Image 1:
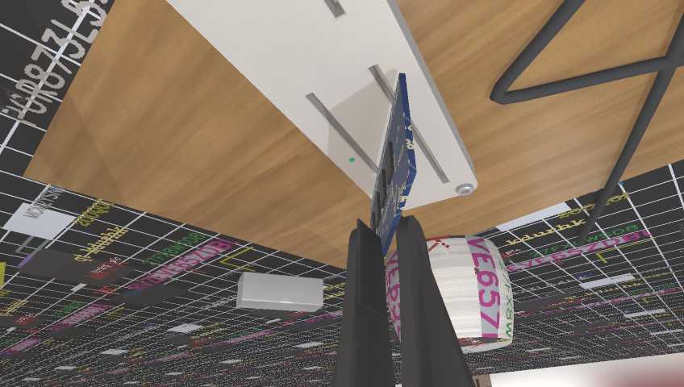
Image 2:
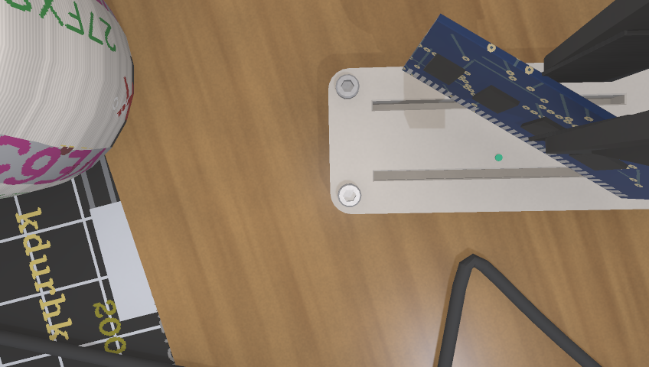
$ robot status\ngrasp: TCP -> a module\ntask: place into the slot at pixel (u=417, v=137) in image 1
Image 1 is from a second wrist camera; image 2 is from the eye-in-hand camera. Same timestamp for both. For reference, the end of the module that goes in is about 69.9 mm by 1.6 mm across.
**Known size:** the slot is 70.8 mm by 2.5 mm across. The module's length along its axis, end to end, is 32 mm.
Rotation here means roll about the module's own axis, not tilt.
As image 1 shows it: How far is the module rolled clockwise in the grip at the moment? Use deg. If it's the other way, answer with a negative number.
31.4
